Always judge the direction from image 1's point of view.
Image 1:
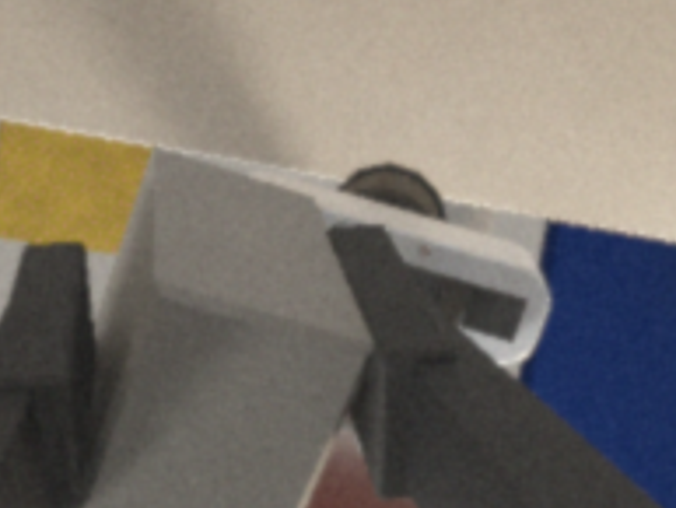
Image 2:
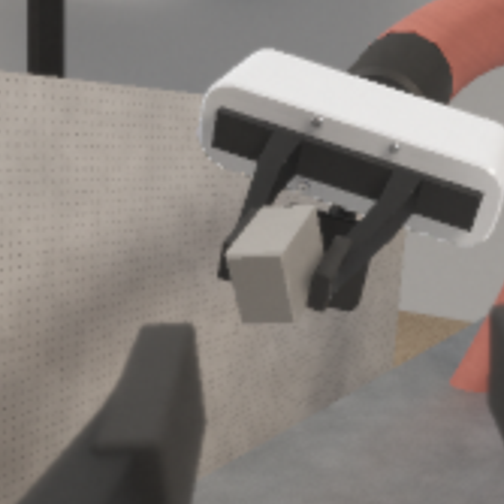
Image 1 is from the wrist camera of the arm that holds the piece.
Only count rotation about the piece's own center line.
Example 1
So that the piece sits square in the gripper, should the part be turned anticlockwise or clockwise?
anticlockwise
